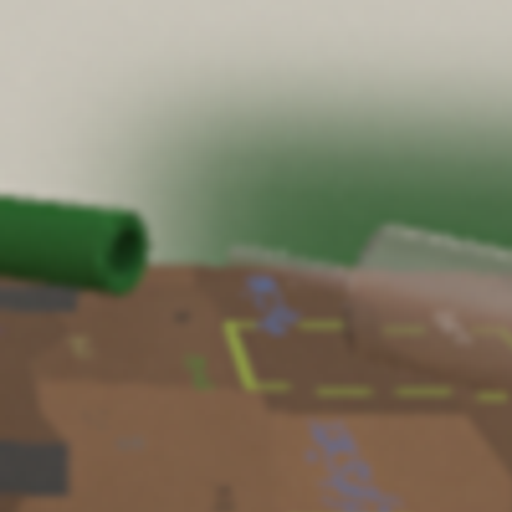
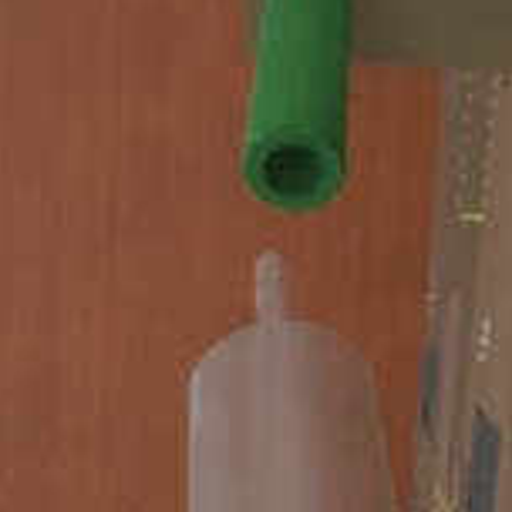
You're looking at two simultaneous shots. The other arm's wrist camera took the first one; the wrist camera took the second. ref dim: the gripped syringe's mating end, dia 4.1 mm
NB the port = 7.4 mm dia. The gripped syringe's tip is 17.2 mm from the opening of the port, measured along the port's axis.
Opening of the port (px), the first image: (126, 253)
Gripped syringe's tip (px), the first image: (232, 256)
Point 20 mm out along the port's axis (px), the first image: (250, 270)
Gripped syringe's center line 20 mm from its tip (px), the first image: (370, 290)
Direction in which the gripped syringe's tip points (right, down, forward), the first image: [-0.81, -0.24, 0.54]
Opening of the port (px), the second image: (294, 171)
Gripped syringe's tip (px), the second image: (271, 265)
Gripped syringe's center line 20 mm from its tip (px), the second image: (281, 387)
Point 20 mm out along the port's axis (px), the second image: (283, 282)
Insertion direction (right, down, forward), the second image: [0.04, -0.71, 0.71]
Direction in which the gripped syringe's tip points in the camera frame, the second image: [-0.07, -0.65, 0.75]
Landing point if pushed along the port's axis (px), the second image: (281, 171)
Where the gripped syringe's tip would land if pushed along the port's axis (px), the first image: (126, 242)
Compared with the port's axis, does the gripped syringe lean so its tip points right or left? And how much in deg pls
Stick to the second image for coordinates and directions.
6.2° left
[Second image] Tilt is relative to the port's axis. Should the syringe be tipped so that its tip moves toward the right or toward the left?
Its tip should move toward the right.
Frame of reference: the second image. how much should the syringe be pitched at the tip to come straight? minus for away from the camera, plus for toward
+4.8°
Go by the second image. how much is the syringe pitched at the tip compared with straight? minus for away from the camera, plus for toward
-4.8°
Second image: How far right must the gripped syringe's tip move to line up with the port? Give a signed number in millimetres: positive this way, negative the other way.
1.5
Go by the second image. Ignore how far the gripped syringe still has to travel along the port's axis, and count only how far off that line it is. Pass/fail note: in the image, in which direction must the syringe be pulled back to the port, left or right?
Right
